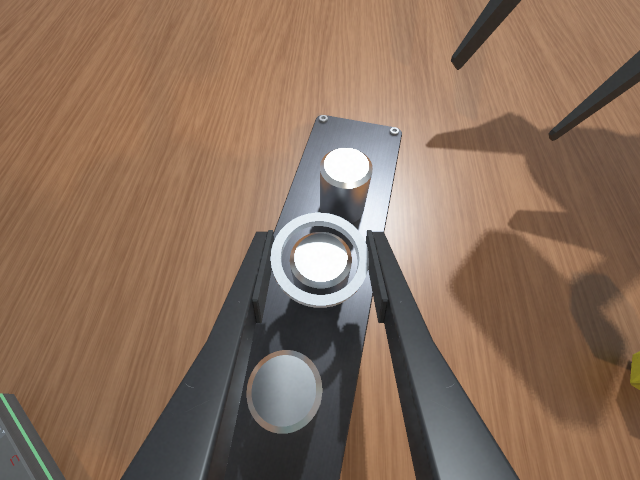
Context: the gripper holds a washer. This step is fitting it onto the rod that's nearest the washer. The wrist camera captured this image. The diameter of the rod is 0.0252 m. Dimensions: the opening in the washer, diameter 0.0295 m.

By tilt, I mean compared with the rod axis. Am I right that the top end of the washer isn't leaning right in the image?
No
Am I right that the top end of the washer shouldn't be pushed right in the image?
Yes
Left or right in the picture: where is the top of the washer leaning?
Right
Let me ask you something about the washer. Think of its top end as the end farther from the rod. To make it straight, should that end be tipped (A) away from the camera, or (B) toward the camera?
A
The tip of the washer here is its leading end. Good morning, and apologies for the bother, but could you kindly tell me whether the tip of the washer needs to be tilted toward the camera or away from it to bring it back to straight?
Toward
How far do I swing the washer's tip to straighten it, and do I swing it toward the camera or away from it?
4.7°, toward the camera
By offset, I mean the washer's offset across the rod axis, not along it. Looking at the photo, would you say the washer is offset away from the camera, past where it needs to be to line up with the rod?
No
